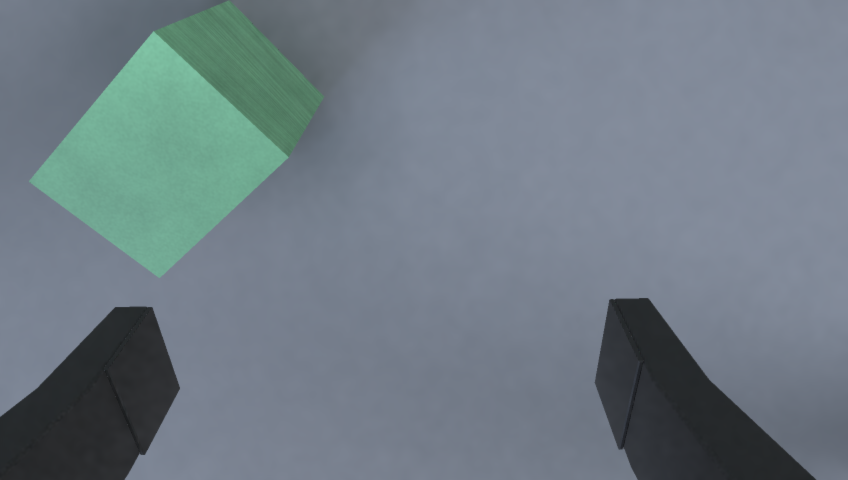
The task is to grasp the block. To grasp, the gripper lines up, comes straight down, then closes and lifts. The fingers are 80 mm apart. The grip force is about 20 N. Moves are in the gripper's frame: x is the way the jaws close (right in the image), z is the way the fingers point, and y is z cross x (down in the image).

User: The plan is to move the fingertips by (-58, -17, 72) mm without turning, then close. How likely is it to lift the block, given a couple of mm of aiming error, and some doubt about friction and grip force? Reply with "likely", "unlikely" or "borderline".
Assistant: likely
